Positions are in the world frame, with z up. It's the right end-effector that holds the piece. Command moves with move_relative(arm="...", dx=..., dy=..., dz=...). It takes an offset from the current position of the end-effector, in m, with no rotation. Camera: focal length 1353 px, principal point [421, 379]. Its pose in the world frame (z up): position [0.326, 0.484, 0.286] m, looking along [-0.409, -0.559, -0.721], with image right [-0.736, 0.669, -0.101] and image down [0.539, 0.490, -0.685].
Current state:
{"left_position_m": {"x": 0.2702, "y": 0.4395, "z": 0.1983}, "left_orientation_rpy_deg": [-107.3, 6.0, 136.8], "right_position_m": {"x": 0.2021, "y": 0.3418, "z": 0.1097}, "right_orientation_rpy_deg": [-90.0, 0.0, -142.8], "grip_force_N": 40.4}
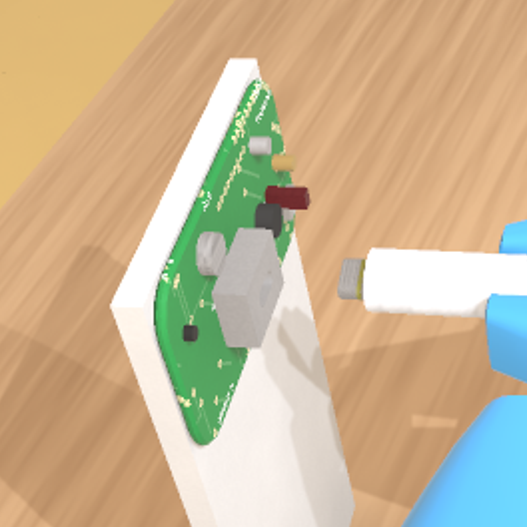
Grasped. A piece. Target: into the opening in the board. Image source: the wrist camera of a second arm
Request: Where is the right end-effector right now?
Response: {"x": 0.2021, "y": 0.3418, "z": 0.1097}
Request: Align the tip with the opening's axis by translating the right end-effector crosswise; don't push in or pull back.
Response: move_relative(arm="right", dx=0.0030, dy=0.0023, dz=-0.0002)
